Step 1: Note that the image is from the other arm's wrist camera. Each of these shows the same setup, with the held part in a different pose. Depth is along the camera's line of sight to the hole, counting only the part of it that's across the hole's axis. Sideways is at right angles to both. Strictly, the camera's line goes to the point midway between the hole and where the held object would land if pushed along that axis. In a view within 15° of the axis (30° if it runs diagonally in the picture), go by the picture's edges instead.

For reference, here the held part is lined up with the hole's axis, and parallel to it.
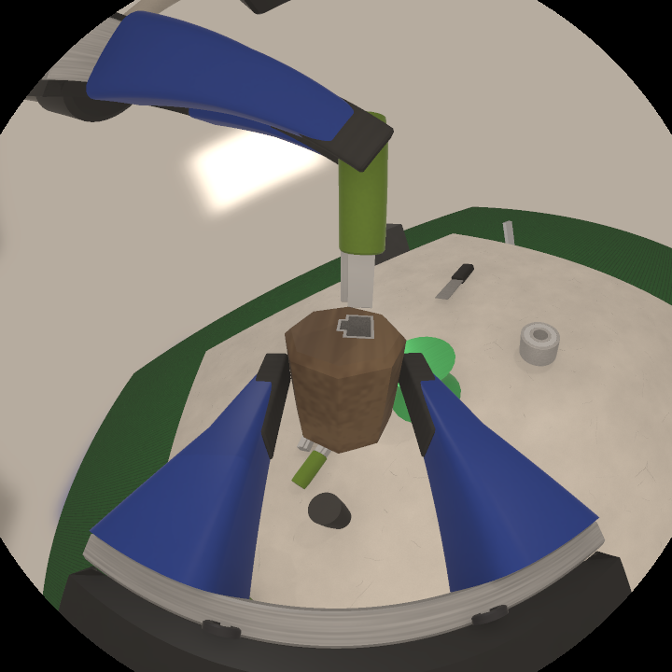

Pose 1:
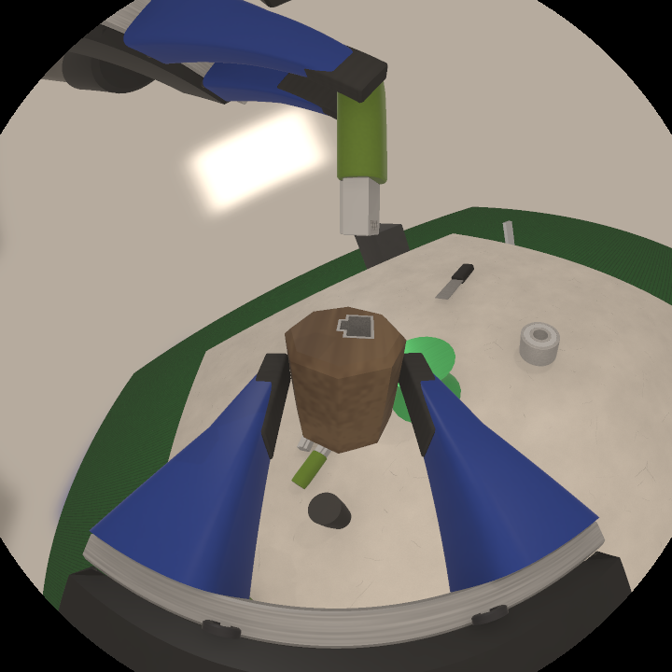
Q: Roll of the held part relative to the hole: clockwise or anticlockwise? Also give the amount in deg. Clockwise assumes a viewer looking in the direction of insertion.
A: clockwise, 17°
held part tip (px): (362, 234)
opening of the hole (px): (359, 325)
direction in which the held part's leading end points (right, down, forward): [0.00, 0.89, 0.45]
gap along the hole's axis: 2.76 cm

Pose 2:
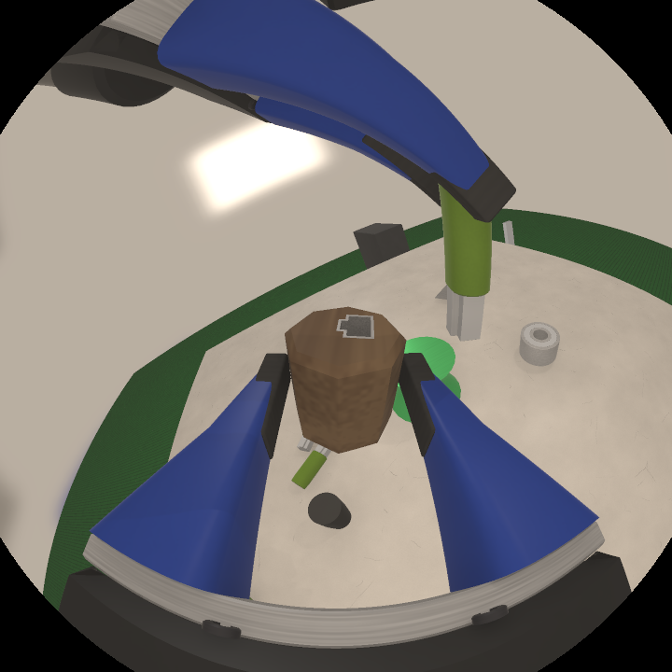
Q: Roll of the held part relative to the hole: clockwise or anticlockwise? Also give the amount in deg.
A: 0°
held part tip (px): (464, 330)
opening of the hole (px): (359, 325)
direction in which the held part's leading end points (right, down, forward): [0.19, 0.84, 0.51]
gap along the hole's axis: 0.11 cm

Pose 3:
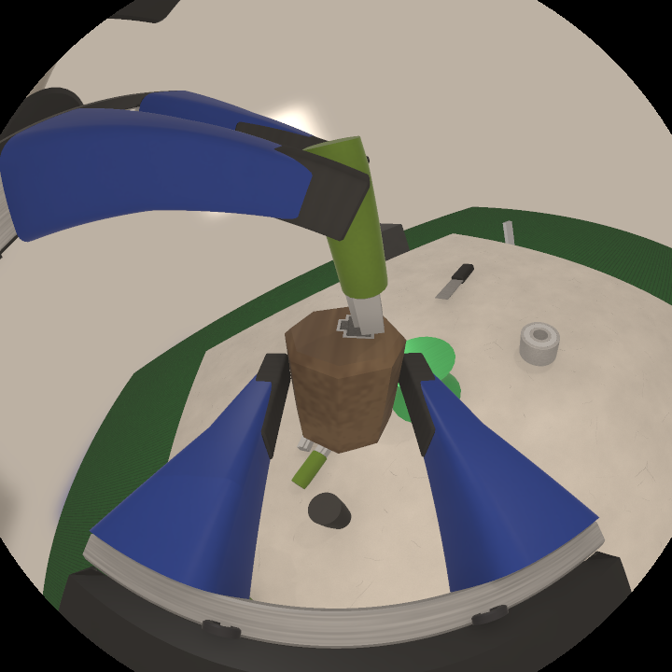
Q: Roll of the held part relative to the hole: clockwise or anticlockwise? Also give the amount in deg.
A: anticlockwise, 1°
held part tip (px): (372, 320)
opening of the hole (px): (359, 325)
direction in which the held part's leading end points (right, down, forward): [0.24, 0.64, 0.73]
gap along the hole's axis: 0.24 cm

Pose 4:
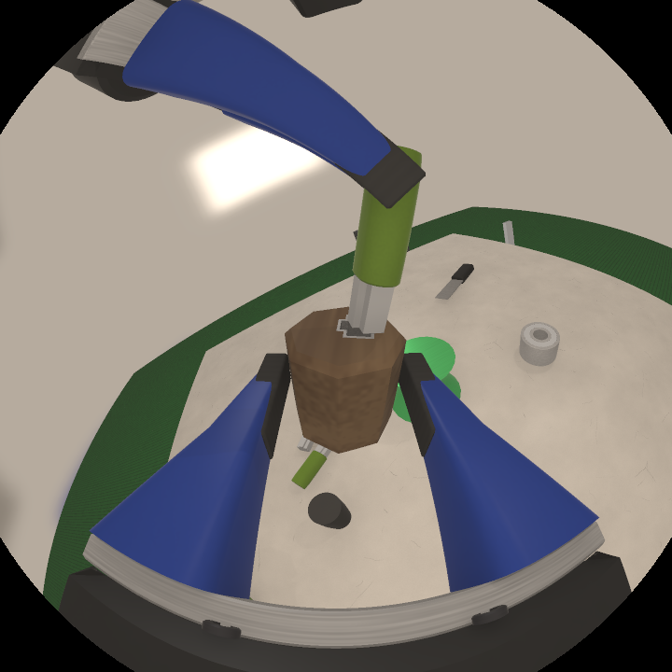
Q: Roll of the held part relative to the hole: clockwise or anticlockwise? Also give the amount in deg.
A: anticlockwise, 20°
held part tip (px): (366, 323)
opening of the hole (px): (359, 325)
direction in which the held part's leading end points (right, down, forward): [-0.11, 0.84, 0.53]
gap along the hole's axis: 0.08 cm

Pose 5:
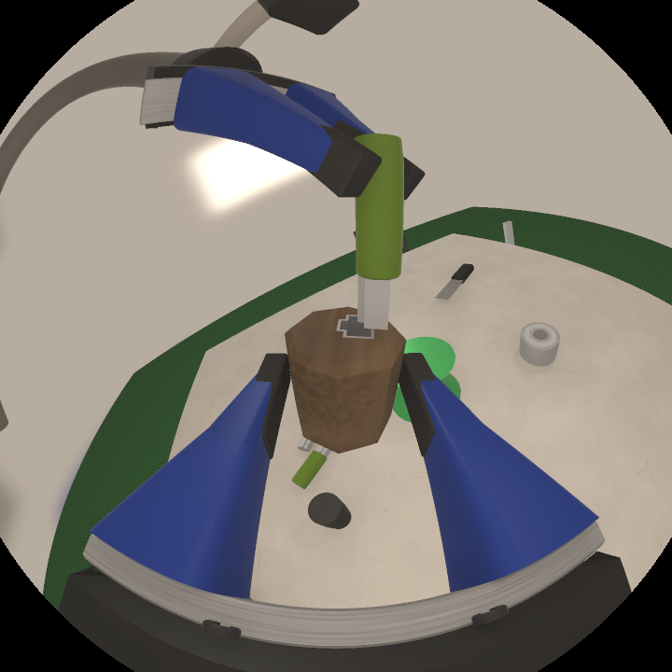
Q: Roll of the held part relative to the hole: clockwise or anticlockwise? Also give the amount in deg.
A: clockwise, 5°
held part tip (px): (376, 320)
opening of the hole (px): (359, 325)
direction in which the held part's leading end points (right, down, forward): [0.04, 0.85, 0.53]
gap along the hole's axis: 0.29 cm

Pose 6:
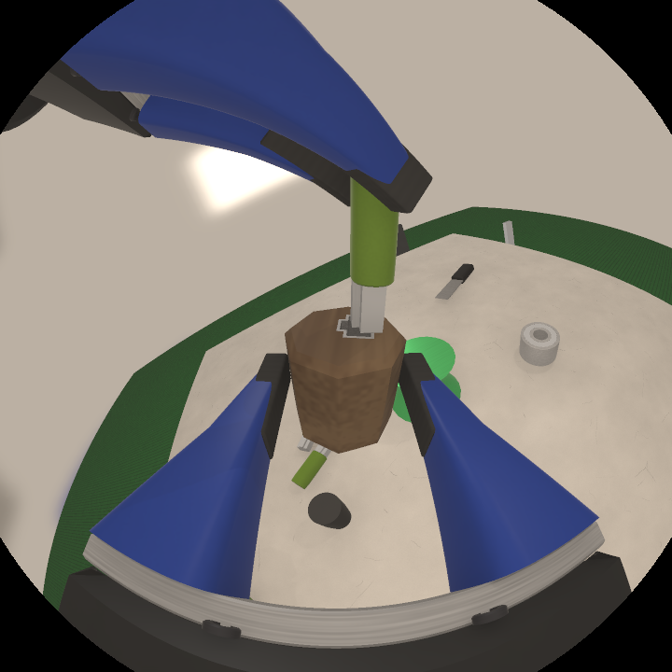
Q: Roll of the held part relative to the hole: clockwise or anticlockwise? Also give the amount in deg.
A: anticlockwise, 8°
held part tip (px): (368, 323)
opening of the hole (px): (359, 325)
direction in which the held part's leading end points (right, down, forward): [0.01, 0.84, 0.54]
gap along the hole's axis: 0.01 cm

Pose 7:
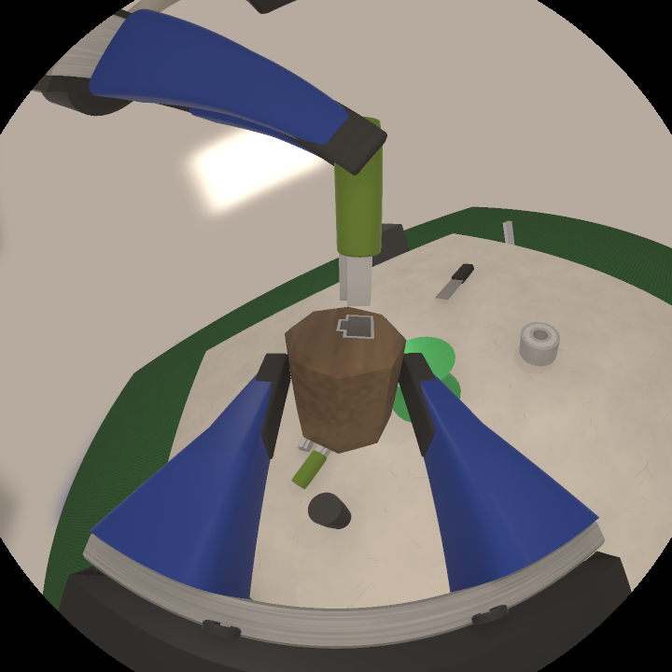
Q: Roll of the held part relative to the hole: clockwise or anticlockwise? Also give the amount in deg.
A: anticlockwise, 4°
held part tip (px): (358, 296)
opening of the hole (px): (359, 325)
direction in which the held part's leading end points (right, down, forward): [0.03, 0.81, 0.59]
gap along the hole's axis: 0.82 cm
